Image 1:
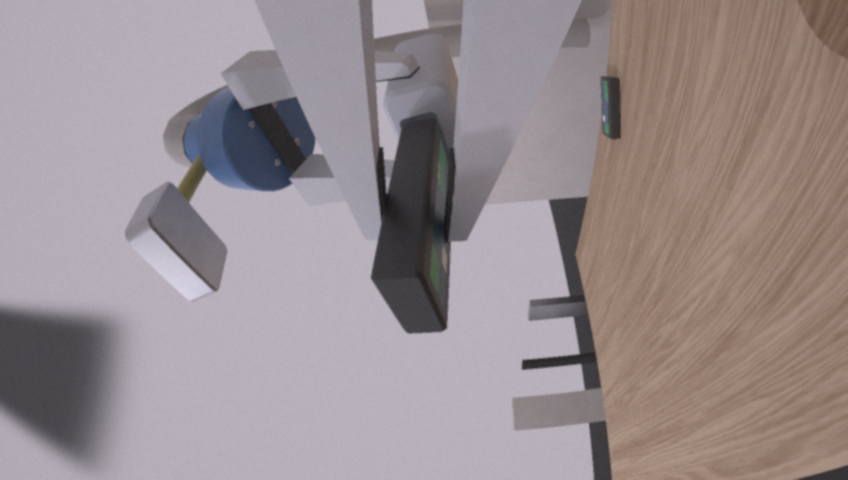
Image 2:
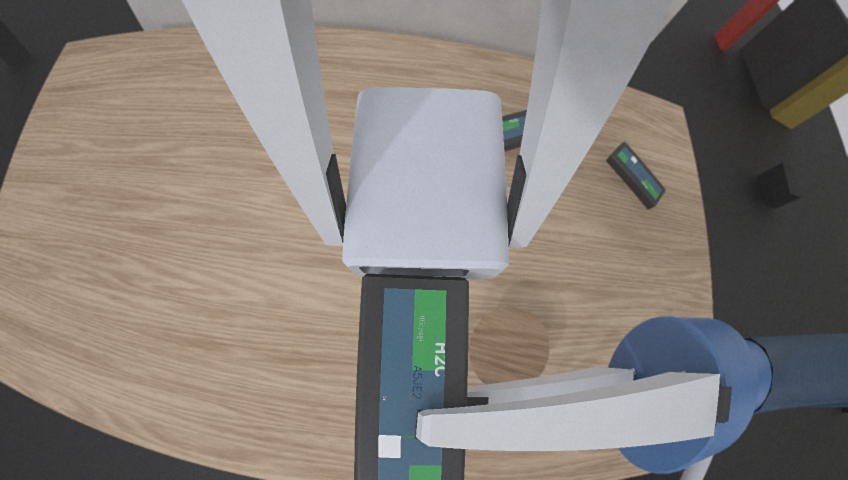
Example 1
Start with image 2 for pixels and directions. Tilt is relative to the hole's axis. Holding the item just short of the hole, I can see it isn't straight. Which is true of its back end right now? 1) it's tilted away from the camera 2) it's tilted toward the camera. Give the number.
2
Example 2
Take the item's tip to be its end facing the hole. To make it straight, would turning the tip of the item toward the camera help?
Yes
